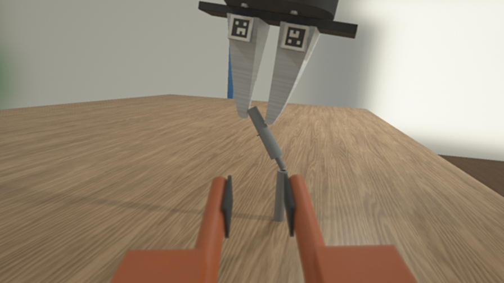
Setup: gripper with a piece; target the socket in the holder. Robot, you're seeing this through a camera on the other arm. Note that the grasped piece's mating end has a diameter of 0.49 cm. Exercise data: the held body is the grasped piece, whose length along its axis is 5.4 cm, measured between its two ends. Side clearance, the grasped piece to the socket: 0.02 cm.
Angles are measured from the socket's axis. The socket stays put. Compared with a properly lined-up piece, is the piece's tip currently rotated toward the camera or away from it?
The tip is rotated 6.3° toward the camera.
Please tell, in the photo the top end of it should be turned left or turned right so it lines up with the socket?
right
